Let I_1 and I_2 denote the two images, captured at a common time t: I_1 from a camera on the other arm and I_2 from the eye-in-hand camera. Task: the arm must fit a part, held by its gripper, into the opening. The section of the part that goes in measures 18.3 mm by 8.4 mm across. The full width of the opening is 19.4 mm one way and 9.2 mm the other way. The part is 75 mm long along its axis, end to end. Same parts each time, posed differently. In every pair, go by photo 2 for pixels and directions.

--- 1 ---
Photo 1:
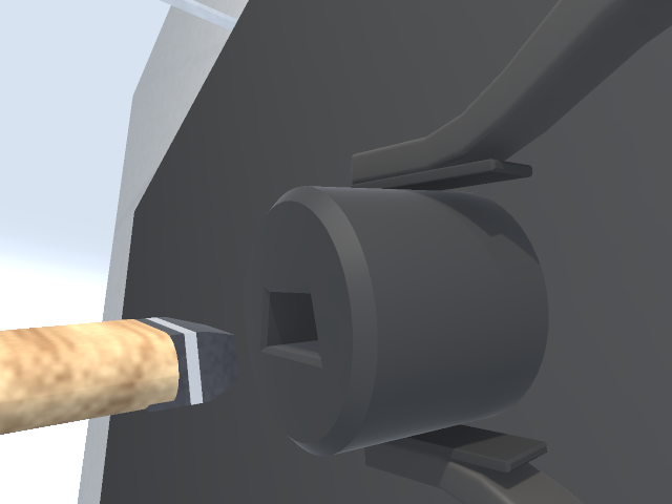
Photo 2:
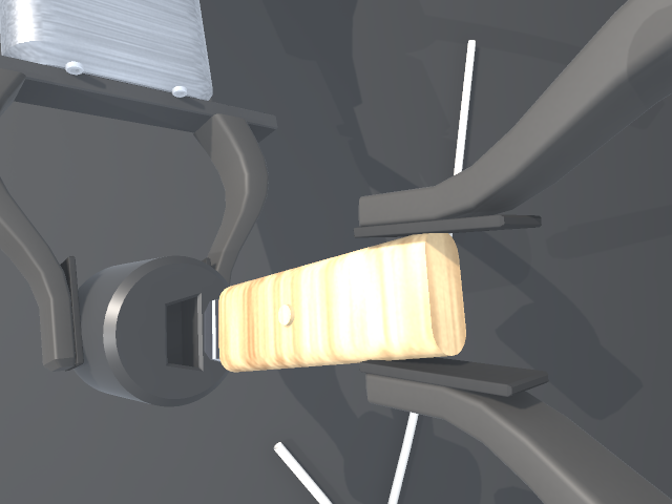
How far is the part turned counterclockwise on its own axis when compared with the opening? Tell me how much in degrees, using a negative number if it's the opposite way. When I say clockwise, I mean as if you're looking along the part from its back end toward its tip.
-5
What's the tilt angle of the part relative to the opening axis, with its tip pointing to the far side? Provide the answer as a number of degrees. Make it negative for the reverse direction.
1
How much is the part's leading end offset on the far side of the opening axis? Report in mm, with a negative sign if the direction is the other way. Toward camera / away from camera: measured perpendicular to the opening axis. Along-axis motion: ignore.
2.7
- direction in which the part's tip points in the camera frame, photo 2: [-0.66, 0.19, 0.73]

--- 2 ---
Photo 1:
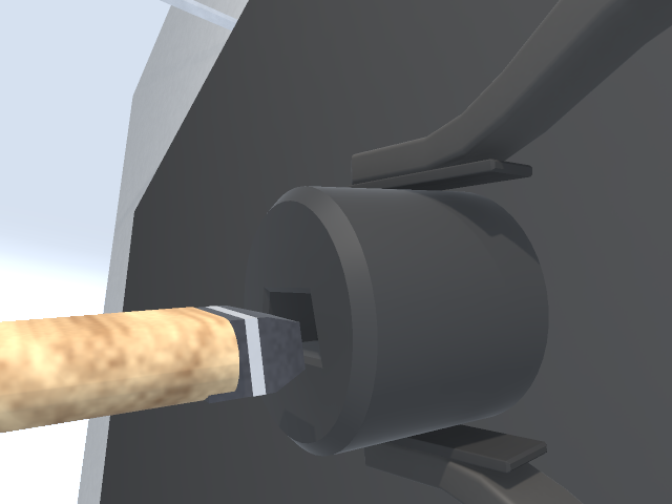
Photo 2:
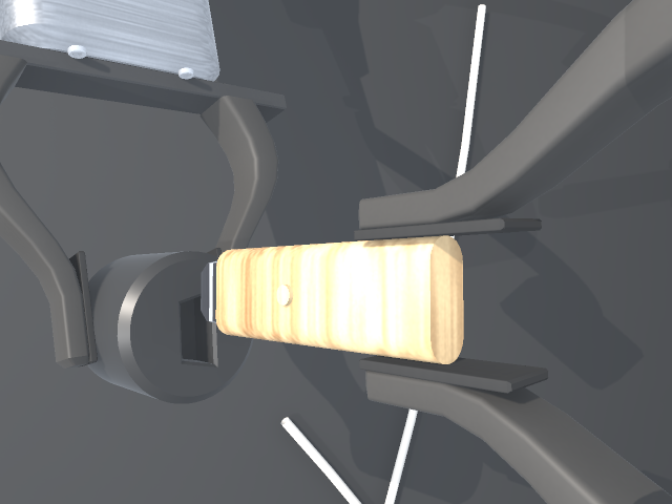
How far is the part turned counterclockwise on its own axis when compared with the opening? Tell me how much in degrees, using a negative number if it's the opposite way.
-3
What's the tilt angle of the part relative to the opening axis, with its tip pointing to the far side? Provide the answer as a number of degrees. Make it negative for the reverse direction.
0
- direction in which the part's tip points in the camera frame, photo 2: [-0.67, 0.03, 0.74]

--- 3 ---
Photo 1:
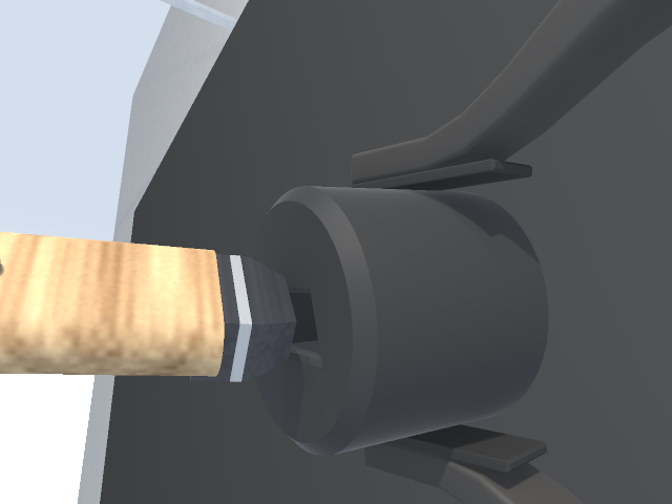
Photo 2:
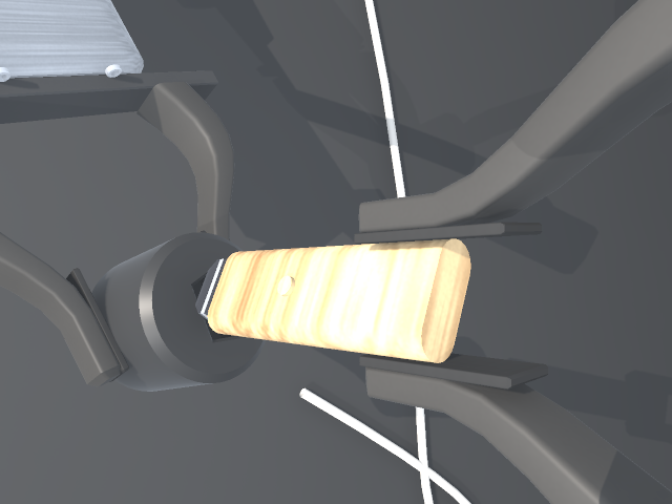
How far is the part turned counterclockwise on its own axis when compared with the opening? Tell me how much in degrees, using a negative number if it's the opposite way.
-40
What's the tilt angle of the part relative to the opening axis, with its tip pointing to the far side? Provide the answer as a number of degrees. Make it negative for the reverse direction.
6
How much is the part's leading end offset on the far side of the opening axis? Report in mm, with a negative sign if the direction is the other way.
-2.3
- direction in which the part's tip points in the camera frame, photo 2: [-0.67, 0.03, 0.74]
